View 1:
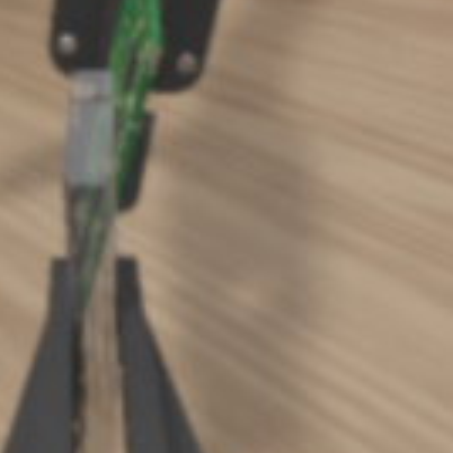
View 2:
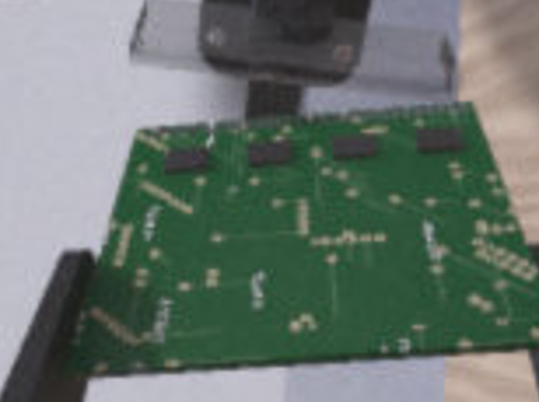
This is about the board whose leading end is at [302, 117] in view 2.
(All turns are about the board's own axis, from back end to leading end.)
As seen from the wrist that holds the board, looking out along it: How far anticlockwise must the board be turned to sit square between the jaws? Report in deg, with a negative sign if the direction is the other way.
-4

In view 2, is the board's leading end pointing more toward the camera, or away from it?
away

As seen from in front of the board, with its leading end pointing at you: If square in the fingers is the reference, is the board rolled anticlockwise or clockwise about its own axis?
clockwise

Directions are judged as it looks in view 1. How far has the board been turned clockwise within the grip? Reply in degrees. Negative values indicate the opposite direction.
+4

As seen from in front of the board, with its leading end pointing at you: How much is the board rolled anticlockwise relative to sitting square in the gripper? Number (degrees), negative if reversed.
-4
